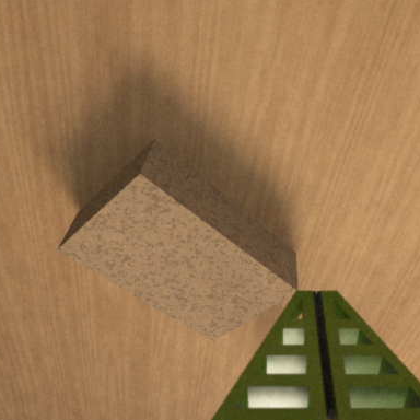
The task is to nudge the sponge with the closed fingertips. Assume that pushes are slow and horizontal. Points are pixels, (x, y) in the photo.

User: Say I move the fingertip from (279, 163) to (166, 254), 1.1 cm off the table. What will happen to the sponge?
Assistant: It slides, and turns counterclockwise by about 35° (seen from above).
